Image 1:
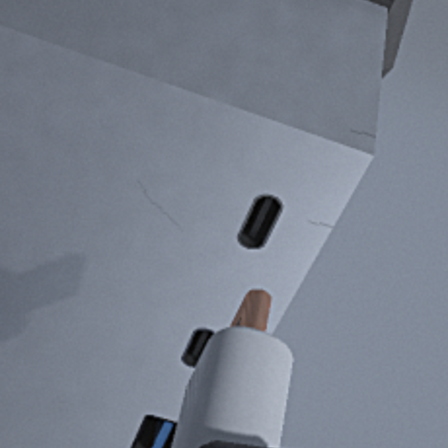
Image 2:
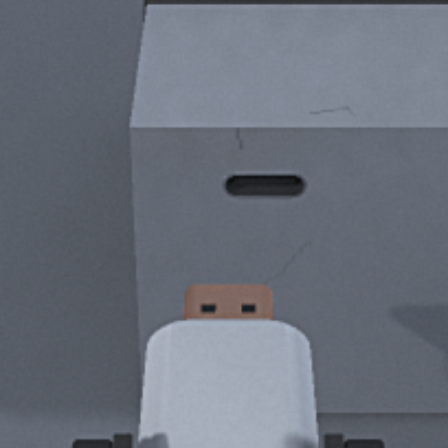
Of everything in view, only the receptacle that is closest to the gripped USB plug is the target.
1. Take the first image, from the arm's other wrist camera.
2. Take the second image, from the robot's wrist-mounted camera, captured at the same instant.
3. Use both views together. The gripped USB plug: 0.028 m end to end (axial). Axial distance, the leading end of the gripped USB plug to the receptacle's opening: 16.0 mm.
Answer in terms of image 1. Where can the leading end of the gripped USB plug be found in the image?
x=249, y=313
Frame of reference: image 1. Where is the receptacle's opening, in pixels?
x=259, y=222
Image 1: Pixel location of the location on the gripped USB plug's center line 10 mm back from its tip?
x=233, y=397
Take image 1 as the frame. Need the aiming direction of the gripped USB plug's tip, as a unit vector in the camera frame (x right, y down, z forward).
[0.15, -0.75, 0.65]
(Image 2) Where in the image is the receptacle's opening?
x=264, y=185
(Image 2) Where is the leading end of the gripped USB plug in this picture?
x=228, y=292
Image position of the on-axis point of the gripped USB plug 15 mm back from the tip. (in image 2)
x=228, y=426
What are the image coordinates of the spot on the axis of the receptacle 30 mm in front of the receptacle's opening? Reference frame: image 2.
x=275, y=416
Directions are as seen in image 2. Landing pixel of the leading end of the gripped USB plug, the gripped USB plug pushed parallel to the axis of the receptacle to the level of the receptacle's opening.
x=228, y=184
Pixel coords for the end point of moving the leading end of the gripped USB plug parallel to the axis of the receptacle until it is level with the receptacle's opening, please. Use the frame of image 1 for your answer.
x=271, y=199
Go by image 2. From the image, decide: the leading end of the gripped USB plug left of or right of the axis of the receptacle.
left
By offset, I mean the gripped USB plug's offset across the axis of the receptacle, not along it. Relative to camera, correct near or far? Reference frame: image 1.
Far
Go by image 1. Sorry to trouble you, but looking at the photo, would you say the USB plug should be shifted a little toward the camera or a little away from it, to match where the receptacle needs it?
away
